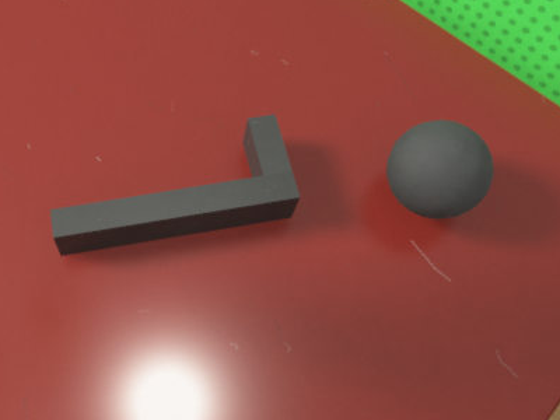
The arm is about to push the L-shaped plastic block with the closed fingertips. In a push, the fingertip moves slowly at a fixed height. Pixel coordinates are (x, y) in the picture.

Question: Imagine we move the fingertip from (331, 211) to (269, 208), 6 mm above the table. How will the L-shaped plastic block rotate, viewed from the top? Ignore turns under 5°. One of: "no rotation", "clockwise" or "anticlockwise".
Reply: no rotation
